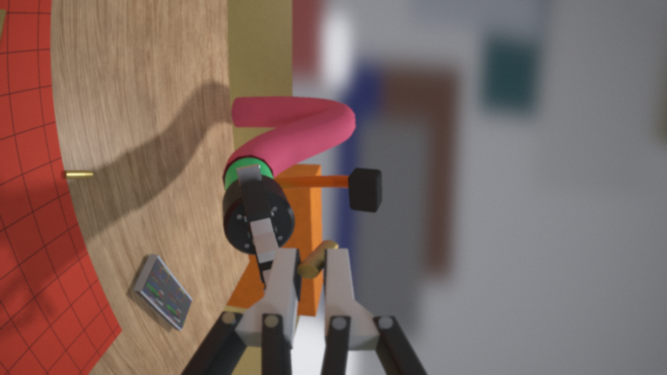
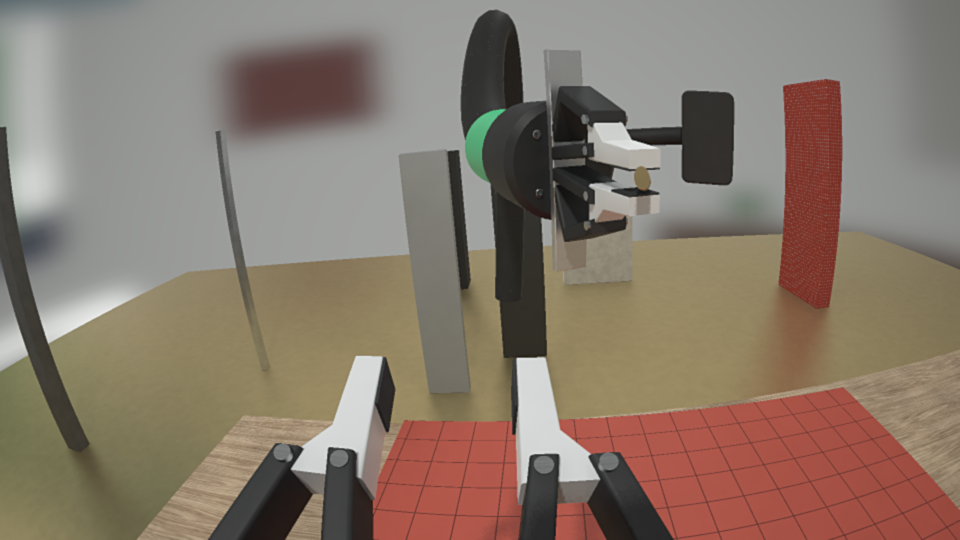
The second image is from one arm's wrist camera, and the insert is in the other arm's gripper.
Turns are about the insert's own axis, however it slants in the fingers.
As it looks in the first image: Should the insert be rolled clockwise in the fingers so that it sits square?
No

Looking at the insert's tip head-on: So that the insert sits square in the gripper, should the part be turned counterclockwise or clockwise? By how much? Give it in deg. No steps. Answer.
Clockwise, 6°

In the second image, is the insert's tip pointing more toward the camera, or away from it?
Toward
